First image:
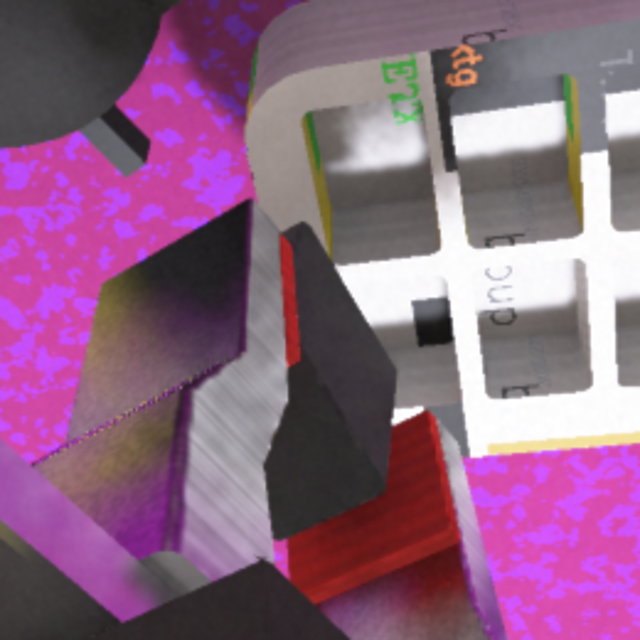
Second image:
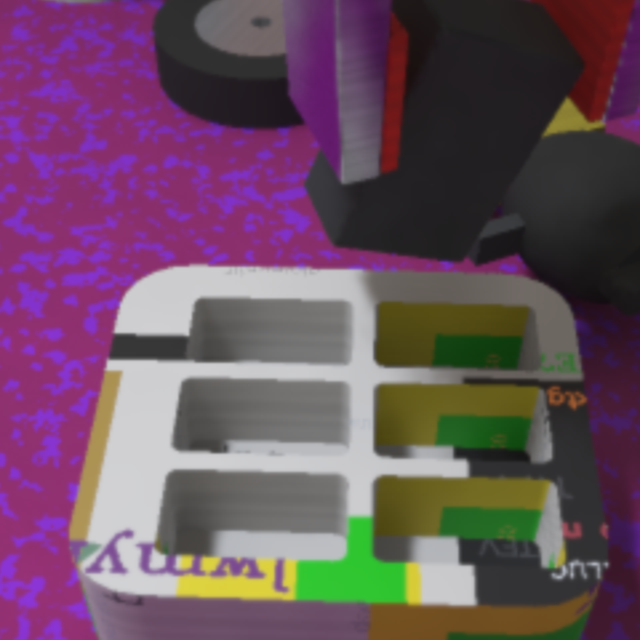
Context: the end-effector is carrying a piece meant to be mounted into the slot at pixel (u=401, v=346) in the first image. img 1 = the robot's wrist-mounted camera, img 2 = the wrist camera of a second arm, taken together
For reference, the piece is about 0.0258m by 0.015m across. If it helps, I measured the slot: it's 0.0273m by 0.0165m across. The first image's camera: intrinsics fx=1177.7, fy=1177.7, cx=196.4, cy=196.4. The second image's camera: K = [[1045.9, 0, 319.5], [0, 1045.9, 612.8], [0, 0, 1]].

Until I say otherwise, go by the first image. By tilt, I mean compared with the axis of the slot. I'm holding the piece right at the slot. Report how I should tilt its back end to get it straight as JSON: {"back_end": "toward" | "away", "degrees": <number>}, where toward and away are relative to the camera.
{"back_end": "away", "degrees": 23}
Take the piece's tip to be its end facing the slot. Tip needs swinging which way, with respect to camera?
Toward the camera.
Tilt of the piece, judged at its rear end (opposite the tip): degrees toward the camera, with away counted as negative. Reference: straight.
23°
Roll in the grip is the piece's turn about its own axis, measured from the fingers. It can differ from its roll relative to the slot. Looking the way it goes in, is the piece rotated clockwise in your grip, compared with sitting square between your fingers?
Yes
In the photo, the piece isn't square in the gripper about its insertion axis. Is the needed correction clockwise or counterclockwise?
Counterclockwise
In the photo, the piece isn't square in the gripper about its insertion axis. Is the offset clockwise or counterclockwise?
Clockwise
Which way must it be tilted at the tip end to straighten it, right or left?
left
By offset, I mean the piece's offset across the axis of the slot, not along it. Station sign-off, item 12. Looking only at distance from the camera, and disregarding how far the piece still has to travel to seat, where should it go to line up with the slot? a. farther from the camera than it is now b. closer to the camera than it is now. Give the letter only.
a
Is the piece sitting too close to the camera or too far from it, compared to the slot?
Too close
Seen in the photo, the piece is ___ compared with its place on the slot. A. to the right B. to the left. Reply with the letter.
B
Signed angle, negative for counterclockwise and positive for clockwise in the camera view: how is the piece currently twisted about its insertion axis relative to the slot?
-22°
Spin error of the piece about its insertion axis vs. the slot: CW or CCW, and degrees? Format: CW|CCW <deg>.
CCW 22
